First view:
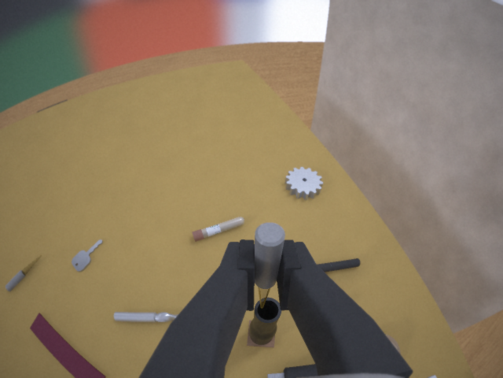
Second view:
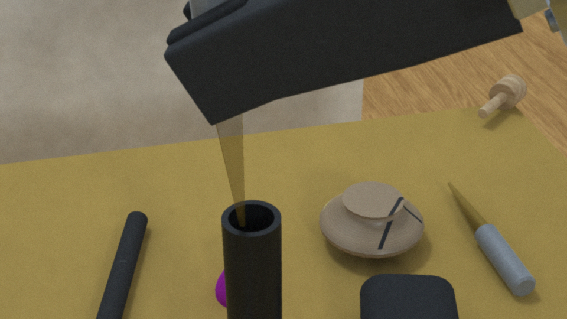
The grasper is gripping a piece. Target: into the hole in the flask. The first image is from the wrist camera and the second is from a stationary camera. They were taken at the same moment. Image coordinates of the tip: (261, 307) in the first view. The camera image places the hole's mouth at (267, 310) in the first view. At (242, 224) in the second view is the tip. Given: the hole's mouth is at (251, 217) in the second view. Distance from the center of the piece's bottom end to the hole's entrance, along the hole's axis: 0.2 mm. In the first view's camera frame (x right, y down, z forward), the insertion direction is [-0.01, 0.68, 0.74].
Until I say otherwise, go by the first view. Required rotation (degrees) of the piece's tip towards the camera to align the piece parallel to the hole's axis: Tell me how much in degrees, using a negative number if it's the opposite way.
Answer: -4

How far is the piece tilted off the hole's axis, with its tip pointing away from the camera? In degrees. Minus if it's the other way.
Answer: -4

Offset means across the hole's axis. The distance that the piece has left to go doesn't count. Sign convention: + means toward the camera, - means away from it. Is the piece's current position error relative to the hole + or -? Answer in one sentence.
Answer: The error is -.

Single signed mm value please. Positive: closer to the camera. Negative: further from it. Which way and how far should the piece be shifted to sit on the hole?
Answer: 1

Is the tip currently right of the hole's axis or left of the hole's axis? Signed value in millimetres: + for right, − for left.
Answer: -4

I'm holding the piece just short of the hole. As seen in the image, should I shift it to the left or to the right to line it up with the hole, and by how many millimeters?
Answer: To the right, 4 mm

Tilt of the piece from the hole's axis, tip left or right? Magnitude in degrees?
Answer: 1° right
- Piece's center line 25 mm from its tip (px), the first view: (263, 291)
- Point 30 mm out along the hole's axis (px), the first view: (271, 295)
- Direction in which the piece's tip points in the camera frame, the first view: [0.00, 0.73, 0.69]
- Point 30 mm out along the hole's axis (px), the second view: (248, 126)
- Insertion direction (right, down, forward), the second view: [0.00, 0.84, 0.55]
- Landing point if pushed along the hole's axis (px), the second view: (242, 225)
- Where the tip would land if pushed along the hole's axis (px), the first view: (261, 307)

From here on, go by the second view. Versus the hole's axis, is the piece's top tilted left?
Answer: Yes
